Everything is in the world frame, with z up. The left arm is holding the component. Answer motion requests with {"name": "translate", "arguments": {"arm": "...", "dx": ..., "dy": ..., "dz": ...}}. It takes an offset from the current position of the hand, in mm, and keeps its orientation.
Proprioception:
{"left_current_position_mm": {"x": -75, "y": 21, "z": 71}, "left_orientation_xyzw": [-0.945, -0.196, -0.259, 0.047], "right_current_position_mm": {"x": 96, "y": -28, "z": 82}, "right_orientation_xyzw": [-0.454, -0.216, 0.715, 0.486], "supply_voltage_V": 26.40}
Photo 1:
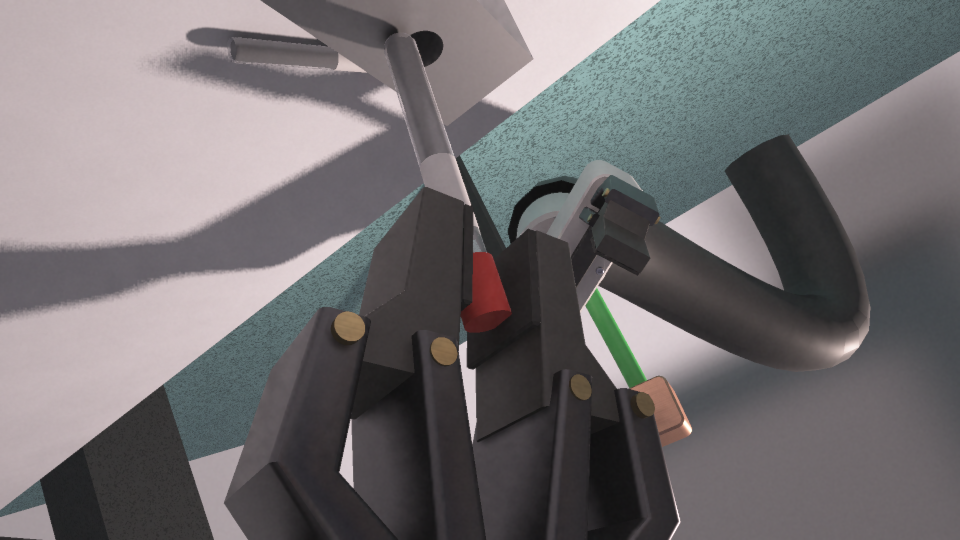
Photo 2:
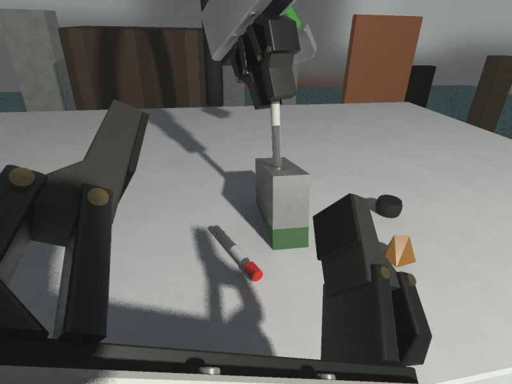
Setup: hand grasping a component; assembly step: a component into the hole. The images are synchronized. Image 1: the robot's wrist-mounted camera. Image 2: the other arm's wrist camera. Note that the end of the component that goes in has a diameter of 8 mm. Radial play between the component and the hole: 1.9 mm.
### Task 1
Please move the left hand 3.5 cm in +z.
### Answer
{"name": "translate", "arguments": {"arm": "left", "dx": 0, "dy": 0, "dz": 35}}
